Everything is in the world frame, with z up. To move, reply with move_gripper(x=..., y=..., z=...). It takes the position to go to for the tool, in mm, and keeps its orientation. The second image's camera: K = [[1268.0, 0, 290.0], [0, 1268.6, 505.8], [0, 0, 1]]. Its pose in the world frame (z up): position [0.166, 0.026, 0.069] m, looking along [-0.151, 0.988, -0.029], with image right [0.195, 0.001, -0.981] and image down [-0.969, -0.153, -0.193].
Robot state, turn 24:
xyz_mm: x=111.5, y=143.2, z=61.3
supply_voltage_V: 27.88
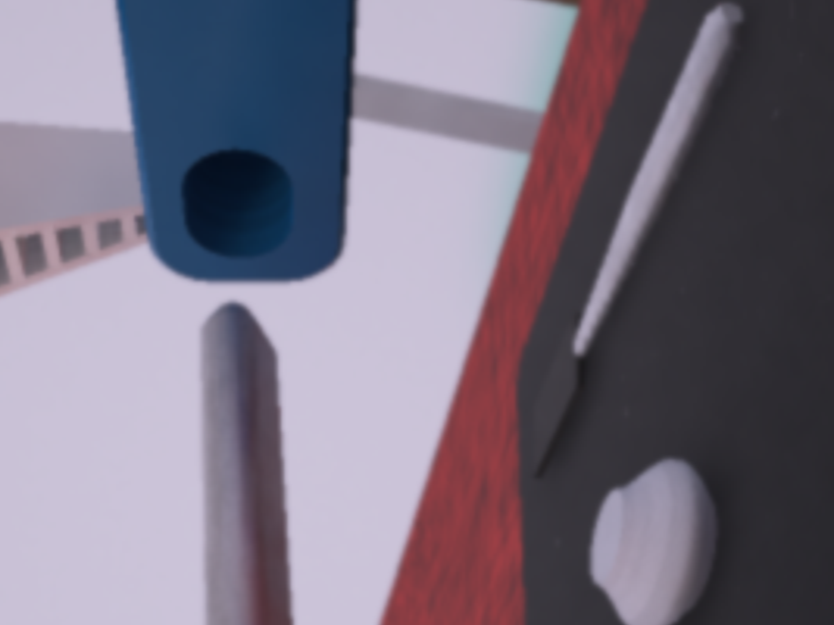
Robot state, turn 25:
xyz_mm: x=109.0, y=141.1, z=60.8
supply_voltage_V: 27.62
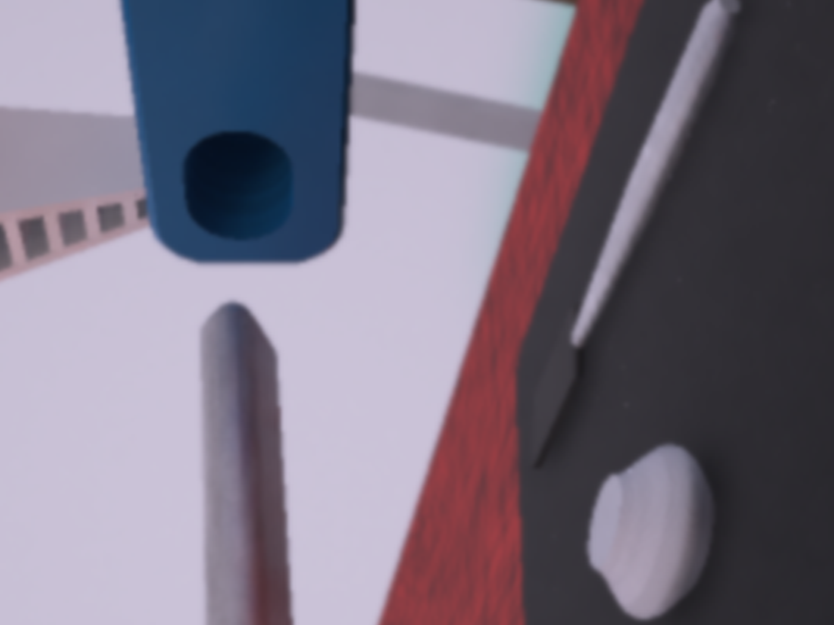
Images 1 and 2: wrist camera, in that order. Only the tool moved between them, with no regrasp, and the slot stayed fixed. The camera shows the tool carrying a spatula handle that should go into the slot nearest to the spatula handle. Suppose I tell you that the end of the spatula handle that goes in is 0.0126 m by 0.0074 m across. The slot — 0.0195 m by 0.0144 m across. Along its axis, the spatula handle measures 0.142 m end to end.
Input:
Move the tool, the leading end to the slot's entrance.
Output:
move_gripper(x=125.9, y=149.1, z=64.4)

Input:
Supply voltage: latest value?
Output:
27.62 V
